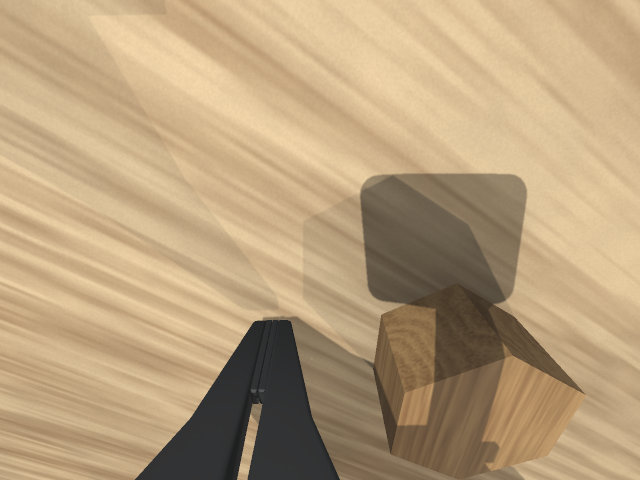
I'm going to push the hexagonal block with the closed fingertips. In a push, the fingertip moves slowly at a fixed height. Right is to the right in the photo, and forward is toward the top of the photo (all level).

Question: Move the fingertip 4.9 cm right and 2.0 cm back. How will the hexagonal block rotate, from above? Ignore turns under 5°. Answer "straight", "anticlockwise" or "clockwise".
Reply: anticlockwise

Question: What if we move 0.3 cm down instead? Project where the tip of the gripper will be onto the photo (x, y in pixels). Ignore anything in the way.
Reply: (274, 319)

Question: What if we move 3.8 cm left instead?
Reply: (169, 325)

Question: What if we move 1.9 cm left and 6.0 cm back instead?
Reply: (241, 425)

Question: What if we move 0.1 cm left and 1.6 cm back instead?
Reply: (273, 356)
